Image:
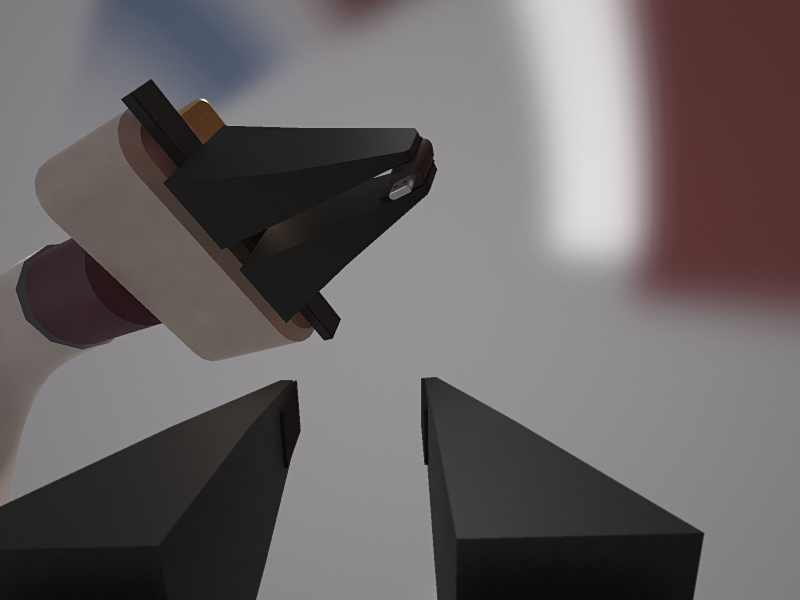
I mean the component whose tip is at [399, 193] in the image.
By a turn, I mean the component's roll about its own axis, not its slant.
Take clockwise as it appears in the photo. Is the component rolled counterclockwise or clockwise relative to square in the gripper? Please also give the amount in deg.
counterclockwise, 7°

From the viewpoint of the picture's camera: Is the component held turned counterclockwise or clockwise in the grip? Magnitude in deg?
counterclockwise, 7°

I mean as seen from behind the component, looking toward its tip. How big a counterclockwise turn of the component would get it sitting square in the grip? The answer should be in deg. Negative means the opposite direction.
7
